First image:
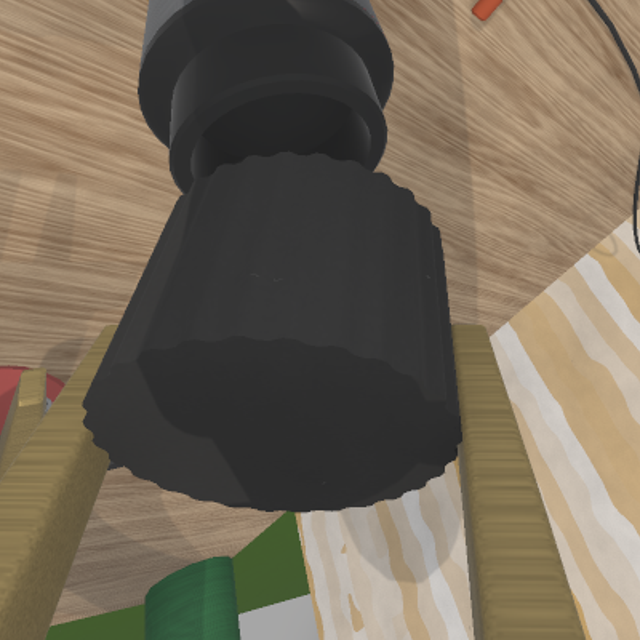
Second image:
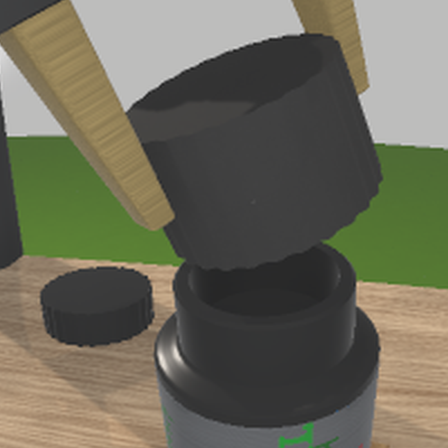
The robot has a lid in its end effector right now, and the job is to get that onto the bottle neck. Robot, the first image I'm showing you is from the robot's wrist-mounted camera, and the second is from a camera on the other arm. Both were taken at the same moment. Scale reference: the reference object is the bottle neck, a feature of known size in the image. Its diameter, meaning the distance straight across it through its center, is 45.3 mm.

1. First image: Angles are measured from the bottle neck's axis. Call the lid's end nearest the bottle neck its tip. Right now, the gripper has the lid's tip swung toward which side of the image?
Right

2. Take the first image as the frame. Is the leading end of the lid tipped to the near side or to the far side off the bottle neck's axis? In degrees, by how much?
8 deg to the far side

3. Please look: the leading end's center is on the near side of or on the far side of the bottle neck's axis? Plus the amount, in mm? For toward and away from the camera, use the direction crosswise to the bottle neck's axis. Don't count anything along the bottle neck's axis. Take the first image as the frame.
3.8 mm to the far side
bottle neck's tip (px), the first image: (285, 158)
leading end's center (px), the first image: (306, 254)
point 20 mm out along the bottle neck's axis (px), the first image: (298, 242)
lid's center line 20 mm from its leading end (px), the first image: (288, 365)
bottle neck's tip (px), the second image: (264, 273)
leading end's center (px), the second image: (274, 201)
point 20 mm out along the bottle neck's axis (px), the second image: (260, 199)
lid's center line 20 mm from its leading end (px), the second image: (241, 124)
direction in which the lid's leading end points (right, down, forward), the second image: [0.42, 0.75, 0.51]
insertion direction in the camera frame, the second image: [0.12, 0.83, 0.55]
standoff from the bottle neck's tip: 20.5 mm
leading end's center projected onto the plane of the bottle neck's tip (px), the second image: (277, 278)
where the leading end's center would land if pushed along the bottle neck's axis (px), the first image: (291, 169)
